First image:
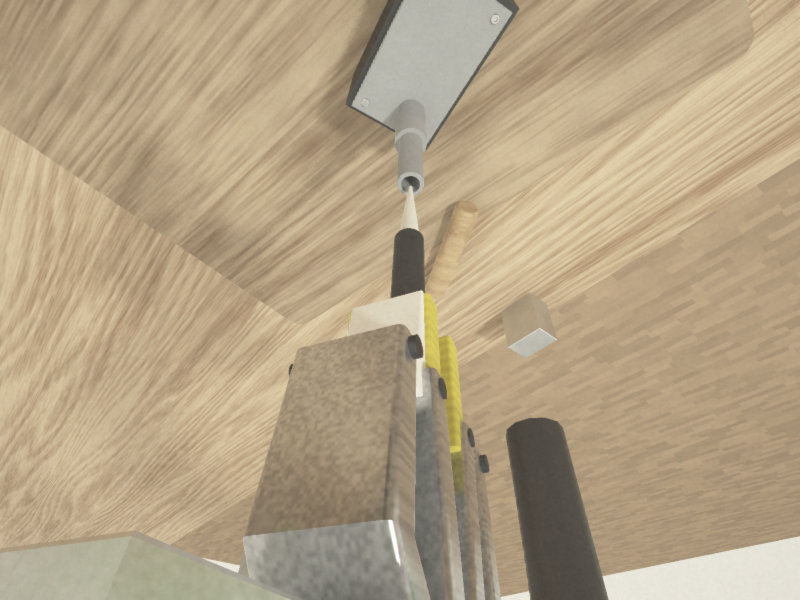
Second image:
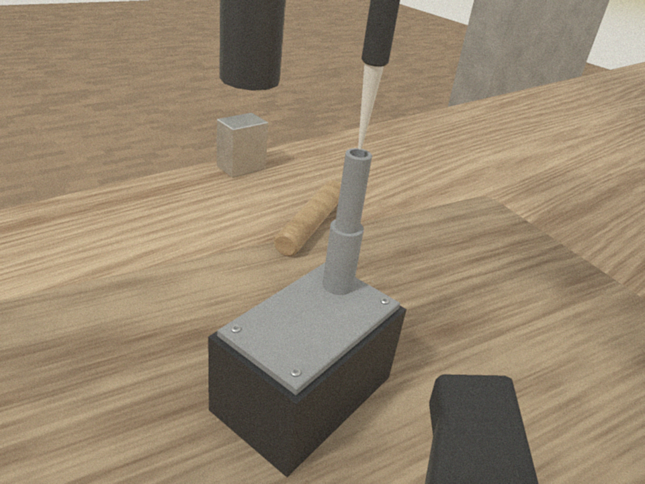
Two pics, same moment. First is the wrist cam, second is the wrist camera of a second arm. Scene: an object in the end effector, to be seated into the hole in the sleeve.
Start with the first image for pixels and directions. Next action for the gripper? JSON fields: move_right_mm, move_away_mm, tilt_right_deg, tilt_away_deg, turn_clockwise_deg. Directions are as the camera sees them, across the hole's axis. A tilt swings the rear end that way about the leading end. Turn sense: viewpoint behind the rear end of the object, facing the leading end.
{"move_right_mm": 0.0, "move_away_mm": -0.1, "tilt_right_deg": 1, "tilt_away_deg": 2, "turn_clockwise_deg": 0}
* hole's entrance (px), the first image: (410, 184)
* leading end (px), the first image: (410, 187)
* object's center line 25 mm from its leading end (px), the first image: (409, 222)
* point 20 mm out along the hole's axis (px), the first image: (410, 212)
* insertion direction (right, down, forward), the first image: [0.02, -0.70, 0.71]
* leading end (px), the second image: (359, 148)
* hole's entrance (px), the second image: (359, 153)
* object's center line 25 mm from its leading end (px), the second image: (370, 89)
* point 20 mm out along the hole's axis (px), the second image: (366, 106)
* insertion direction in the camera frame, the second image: [-0.11, 0.83, 0.55]
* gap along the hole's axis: 2.3 mm
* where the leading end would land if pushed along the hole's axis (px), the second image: (359, 153)
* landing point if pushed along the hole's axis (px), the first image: (410, 184)
